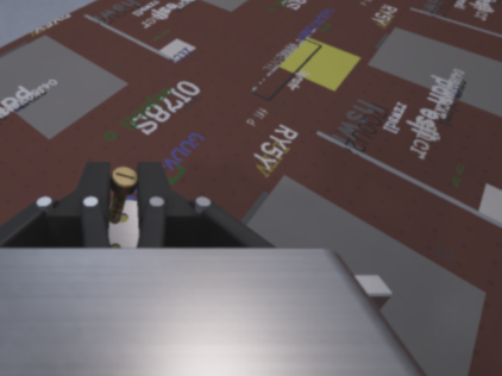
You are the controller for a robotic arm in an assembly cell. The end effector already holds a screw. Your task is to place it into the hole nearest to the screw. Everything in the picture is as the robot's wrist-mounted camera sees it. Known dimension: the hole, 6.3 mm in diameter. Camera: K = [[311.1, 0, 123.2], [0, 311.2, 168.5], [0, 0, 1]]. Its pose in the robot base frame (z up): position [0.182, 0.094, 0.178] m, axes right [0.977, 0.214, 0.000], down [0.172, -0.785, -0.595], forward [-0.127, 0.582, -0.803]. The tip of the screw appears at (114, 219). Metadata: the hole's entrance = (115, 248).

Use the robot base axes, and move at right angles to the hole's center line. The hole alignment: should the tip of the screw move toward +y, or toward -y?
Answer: -y
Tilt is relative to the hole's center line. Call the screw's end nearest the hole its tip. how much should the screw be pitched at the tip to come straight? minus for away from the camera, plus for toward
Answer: -9°
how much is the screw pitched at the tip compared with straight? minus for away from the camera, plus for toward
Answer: +9°
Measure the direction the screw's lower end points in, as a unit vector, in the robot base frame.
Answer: [-0.14, -0.20, -0.97]
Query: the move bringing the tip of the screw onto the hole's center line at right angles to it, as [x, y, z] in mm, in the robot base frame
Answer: [0.6, -2.5, 0.0]
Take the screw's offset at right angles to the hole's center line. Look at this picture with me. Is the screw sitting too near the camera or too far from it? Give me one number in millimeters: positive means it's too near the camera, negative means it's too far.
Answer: -3 mm
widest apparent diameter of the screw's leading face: 12 px
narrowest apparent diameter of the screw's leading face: 10 px
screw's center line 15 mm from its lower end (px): (119, 198)
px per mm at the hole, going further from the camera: 1.8
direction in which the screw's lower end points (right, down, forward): [-0.17, 0.71, 0.68]
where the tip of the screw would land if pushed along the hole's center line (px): (115, 244)
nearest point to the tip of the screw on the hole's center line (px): (114, 224)
